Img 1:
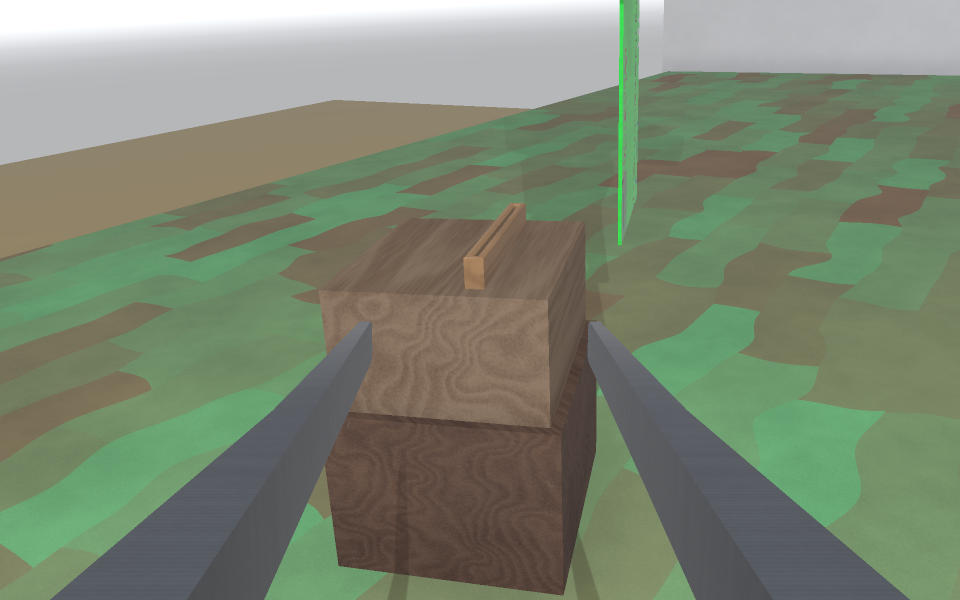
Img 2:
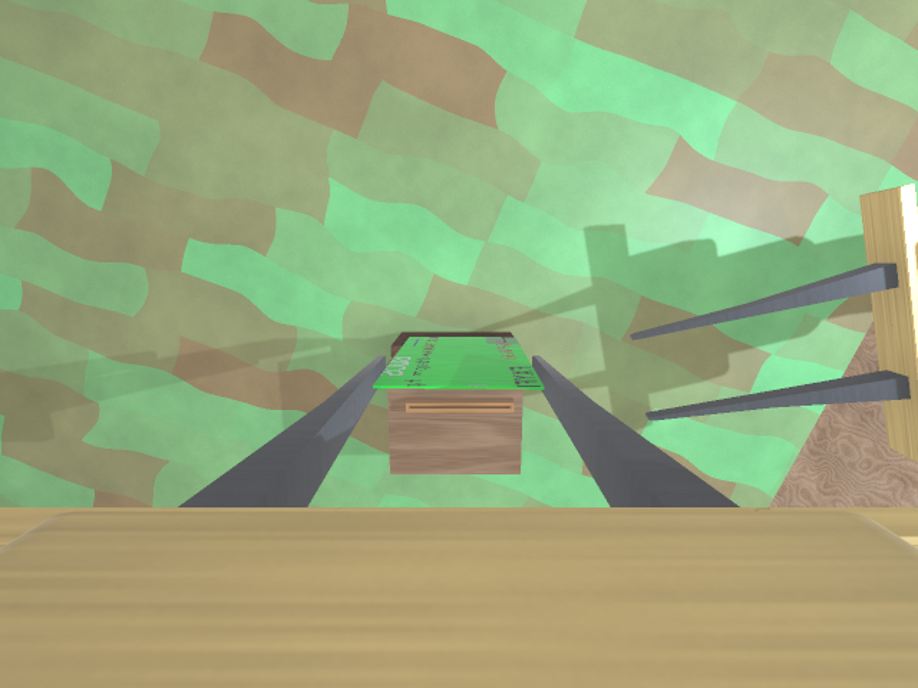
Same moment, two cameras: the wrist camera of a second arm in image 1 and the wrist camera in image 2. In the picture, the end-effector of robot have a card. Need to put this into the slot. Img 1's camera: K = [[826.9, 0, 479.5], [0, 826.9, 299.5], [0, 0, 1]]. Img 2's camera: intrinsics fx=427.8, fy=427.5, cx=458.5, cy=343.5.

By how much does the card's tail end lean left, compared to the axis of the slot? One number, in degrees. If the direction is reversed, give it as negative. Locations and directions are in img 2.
1
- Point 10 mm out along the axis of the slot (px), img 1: [496, 194]
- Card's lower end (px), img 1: [628, 219]
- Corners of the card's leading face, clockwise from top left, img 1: [633, 199], [636, 199], [621, 244], [618, 244]
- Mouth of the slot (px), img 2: [459, 407]
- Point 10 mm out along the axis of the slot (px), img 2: [459, 414]
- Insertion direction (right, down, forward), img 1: [0.05, 0.93, 0.36]
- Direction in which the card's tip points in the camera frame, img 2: [0.02, -0.20, 0.98]
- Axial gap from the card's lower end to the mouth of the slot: 4 mm
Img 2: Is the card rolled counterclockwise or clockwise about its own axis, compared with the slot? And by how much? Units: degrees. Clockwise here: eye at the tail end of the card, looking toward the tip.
0°
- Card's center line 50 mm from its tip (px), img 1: [630, 36]
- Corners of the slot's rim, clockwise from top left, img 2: [411, 406], [508, 406], [508, 409], [411, 409]
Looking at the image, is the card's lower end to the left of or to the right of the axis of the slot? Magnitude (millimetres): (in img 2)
Right, 1 mm
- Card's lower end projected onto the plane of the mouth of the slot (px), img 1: [628, 231]
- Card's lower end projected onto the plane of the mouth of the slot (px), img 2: [462, 336]
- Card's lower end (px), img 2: [462, 337]
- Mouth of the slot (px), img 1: [497, 227]
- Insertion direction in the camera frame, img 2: [0.00, -0.19, 0.98]
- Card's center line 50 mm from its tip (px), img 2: [460, 360]
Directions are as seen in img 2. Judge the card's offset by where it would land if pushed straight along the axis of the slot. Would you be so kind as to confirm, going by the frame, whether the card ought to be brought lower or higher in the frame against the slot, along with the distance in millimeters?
Lower, 39 mm
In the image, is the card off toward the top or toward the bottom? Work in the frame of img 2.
Top
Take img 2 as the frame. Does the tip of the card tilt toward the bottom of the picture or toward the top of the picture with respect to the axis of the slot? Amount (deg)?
0°
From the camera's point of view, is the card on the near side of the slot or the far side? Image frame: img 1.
The near side.
